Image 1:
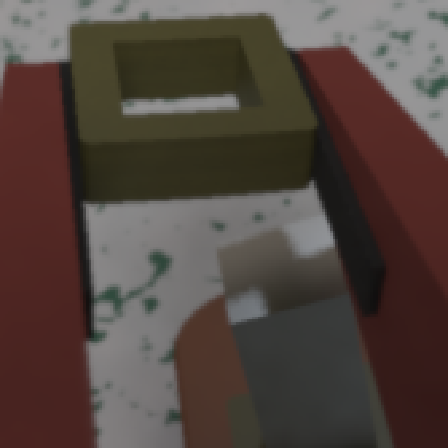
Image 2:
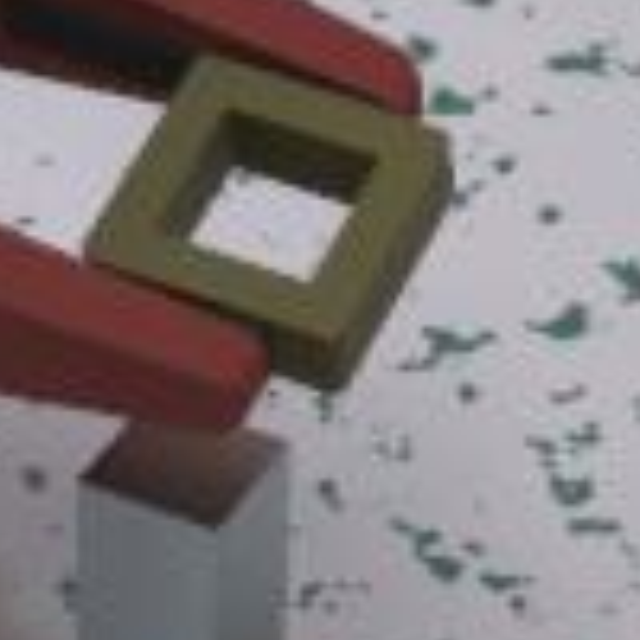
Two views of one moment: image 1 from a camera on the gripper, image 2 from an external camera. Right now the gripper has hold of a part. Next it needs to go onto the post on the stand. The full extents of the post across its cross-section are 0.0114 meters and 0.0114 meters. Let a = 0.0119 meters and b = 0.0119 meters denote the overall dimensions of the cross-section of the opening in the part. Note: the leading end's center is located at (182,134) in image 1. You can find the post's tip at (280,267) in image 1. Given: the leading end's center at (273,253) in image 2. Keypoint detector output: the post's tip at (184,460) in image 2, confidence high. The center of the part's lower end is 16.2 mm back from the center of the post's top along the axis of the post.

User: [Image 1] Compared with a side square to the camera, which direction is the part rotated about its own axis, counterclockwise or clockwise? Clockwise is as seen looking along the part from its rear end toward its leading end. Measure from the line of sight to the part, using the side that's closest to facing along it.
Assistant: Counterclockwise
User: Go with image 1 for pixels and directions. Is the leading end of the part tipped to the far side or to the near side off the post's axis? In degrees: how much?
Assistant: 1.8 deg to the near side
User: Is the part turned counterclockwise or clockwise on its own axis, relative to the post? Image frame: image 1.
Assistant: Counterclockwise
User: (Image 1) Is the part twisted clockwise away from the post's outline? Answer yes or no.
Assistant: No
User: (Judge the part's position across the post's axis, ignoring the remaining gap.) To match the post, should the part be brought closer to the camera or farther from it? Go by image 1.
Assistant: Closer
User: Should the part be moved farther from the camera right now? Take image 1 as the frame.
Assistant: No
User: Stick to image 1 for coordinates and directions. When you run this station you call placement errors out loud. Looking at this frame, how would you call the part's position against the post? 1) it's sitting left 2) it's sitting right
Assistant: 1
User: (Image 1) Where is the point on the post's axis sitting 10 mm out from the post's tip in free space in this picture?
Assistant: (262,194)
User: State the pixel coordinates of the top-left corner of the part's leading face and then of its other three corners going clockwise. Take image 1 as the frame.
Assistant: (68,81), (266,71), (312,191), (80,207)
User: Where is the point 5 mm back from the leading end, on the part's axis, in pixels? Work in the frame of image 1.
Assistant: (184,88)
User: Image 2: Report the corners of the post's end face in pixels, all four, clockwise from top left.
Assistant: (152,392), (291,441), (216,531), (75,480)
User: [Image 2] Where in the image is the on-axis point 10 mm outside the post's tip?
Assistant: (185,351)
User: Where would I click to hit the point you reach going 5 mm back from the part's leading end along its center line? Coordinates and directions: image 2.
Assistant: (268,208)
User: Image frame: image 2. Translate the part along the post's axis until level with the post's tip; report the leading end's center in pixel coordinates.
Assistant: (268,432)
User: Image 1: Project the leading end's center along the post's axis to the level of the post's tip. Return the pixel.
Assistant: (216,255)
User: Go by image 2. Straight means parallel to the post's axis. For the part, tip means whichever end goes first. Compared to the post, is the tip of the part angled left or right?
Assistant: Right.
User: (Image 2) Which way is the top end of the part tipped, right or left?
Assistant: It's tipped left.
